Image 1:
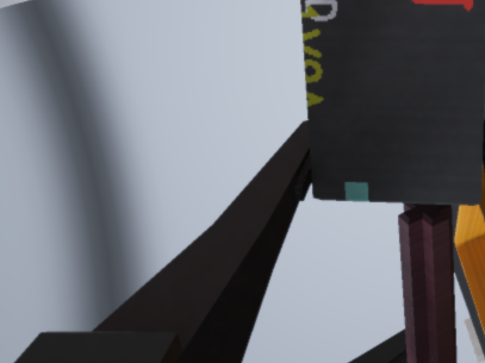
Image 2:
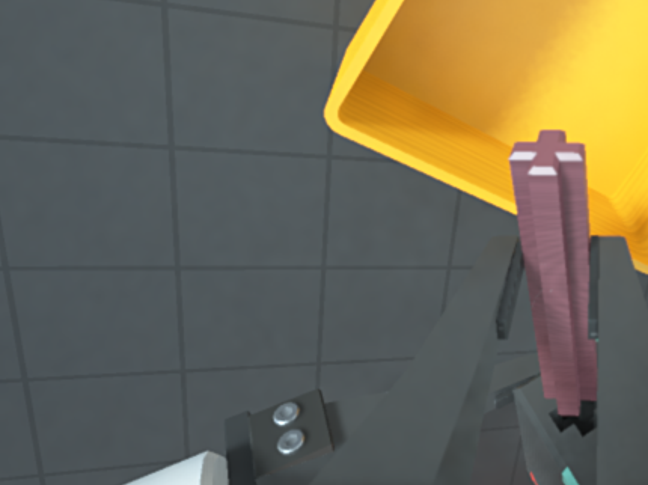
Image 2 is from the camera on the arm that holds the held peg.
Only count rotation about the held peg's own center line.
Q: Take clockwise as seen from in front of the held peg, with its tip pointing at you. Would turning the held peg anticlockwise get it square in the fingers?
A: No
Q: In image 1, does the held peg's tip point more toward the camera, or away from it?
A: Toward
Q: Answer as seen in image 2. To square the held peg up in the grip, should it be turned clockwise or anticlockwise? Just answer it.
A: Anticlockwise
